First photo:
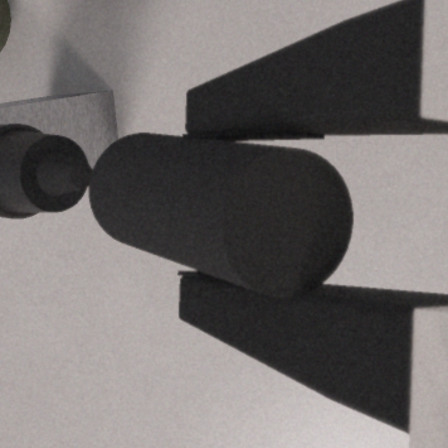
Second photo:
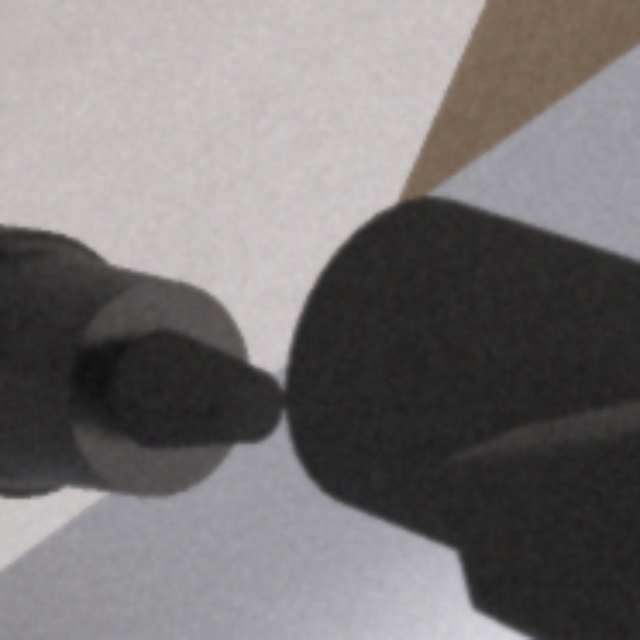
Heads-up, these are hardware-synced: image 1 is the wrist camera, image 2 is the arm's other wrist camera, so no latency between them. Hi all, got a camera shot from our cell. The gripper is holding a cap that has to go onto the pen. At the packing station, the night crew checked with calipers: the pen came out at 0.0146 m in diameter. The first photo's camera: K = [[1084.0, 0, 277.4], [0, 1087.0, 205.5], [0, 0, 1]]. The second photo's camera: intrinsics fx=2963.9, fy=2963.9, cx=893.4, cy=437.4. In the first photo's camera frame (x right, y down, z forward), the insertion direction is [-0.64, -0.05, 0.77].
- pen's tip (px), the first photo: (81, 175)
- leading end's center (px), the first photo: (142, 189)
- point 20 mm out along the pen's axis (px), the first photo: (148, 179)
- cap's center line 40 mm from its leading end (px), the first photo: (261, 216)
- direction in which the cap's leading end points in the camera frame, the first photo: [-0.48, -0.10, 0.87]
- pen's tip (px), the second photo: (254, 406)
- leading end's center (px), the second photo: (401, 352)
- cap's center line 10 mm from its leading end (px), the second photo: (535, 402)
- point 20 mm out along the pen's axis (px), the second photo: (487, 449)
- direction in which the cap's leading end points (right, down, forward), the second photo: [-0.80, -0.28, 0.53]
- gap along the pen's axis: 12.2 mm
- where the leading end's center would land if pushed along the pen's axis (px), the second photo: (263, 330)
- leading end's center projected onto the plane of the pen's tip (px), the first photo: (102, 186)
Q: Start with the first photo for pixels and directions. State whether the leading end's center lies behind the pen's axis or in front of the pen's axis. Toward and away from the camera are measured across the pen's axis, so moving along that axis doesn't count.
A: behind
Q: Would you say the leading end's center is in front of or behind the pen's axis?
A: behind
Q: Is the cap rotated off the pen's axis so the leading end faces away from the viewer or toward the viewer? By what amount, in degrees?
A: away, 11°
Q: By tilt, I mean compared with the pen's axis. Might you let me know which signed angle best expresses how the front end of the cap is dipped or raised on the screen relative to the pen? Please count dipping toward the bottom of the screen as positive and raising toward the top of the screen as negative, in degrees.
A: -3°
